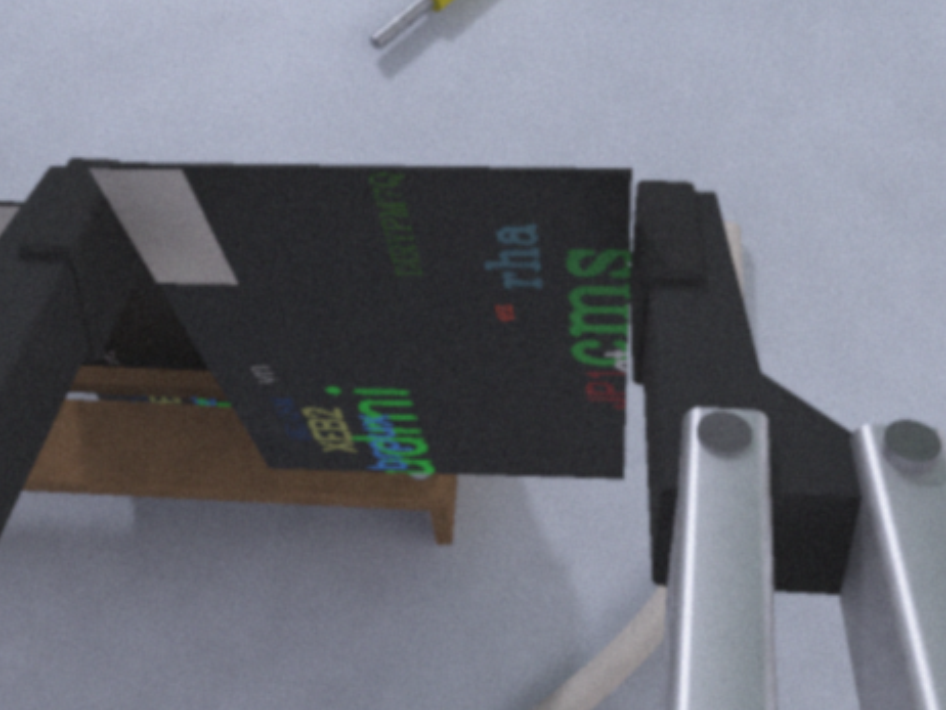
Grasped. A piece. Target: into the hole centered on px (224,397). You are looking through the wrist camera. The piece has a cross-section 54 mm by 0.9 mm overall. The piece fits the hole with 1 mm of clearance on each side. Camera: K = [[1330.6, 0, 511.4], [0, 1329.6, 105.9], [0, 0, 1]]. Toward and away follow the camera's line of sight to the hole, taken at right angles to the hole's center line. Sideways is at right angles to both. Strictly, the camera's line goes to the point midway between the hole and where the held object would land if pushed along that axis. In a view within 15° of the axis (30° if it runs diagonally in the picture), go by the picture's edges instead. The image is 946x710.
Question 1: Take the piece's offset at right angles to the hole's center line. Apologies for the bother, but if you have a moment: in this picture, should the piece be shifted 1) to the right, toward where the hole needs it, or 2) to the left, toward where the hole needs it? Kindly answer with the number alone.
2
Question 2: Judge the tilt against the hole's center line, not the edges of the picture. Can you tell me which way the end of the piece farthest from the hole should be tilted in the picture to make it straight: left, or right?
Right
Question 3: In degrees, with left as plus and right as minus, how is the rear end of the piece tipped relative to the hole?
+2.5°
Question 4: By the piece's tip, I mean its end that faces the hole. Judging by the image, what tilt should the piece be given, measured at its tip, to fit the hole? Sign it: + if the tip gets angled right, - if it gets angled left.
-2.5°
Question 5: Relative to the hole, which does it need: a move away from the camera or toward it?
away
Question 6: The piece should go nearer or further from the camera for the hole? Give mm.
Further, 29.6 mm.
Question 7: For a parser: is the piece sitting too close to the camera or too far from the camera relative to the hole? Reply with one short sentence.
It is too close to the camera.
